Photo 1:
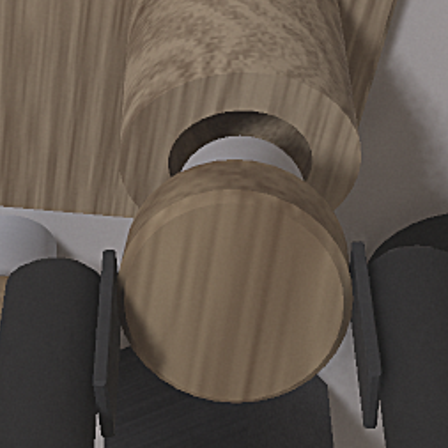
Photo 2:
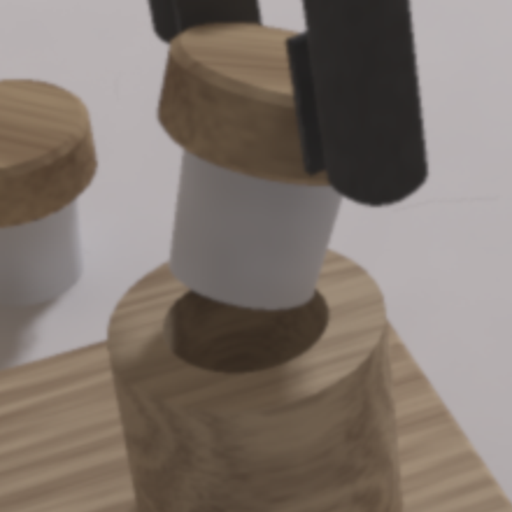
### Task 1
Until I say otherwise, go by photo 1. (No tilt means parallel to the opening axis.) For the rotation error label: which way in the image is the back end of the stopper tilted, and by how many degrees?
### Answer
Left, 2.8°

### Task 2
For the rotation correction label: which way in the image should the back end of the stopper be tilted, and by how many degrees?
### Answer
Right, 2.8°

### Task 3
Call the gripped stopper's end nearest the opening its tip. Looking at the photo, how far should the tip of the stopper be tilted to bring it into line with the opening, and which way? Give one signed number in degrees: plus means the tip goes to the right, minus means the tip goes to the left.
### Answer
-2.8°

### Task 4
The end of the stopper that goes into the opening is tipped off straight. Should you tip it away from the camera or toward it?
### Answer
toward

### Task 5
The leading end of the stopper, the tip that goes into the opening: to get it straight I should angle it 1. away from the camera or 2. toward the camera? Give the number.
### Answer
2
